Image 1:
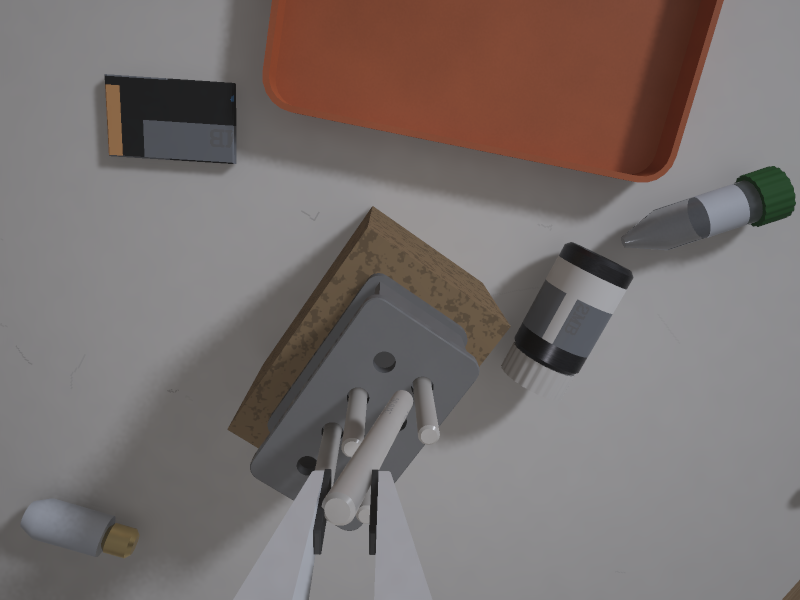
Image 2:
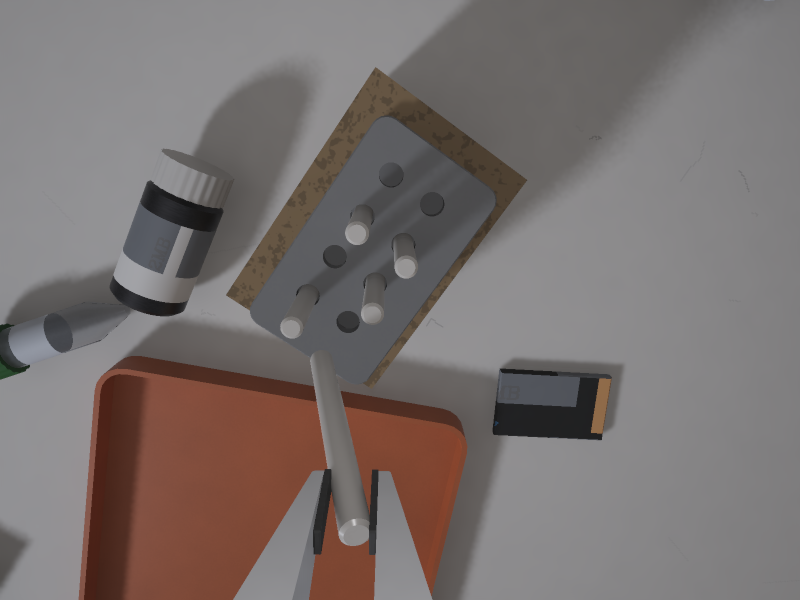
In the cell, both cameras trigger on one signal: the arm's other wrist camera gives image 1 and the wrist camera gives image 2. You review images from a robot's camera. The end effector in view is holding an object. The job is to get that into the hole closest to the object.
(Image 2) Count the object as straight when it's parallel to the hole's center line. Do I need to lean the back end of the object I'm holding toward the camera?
Yes.

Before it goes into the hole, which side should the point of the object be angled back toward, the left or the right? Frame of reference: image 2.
It should be angled back toward the right.

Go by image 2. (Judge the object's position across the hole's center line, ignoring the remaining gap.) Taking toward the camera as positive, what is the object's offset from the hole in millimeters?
-1.9 mm

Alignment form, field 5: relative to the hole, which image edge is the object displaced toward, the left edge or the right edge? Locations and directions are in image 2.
Left edge
